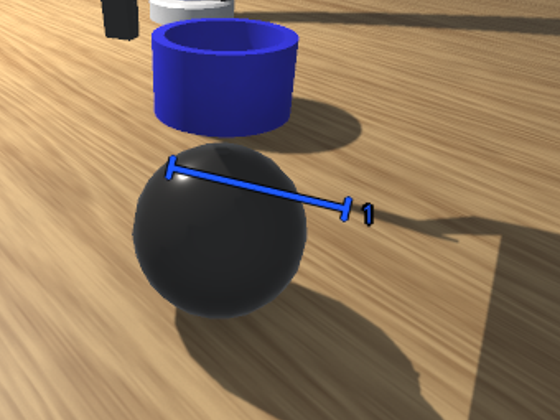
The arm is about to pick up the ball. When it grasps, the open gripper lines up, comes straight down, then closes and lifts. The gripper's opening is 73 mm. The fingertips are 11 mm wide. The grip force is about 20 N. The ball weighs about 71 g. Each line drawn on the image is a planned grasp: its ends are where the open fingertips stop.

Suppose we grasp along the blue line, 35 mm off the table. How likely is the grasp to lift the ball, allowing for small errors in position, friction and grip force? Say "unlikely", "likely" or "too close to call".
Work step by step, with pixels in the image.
Open fingertips: [170, 167] and [346, 208]
Way in: clear.
The fingers overlap it by 14 mm from their tips.
They meet a corner or a slope.
That's too steep for friction to hold.
Answer: unlikely
